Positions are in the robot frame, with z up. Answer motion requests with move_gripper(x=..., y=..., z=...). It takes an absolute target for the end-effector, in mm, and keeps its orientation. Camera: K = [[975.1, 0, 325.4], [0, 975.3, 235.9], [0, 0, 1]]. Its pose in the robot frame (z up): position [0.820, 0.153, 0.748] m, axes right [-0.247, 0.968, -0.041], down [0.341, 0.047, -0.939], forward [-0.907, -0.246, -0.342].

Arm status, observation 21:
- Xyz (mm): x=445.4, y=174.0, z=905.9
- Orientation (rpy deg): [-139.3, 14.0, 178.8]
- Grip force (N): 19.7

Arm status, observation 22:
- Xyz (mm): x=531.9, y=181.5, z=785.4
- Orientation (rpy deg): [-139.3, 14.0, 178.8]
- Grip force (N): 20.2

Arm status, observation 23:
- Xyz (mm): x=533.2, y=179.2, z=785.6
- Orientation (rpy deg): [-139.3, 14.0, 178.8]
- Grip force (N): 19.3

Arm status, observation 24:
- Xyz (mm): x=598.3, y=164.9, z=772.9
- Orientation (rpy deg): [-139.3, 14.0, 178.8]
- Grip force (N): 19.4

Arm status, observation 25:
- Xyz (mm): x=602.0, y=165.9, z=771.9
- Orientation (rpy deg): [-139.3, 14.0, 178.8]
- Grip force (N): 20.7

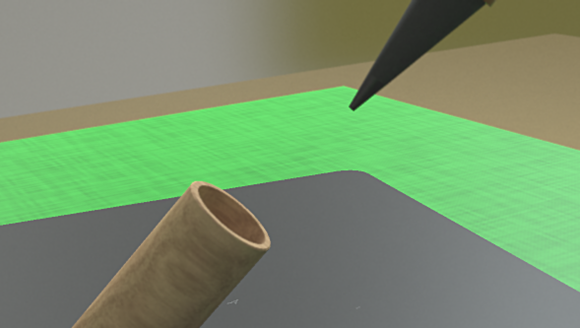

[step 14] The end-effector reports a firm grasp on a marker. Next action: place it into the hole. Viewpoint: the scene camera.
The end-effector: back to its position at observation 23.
move_gripper(x=533.2, y=179.2, z=785.6)

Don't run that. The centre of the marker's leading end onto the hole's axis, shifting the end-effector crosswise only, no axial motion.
move_gripper(x=587.8, y=160.3, z=773.6)

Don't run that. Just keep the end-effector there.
move_gripper(x=602.0, y=165.9, z=771.9)
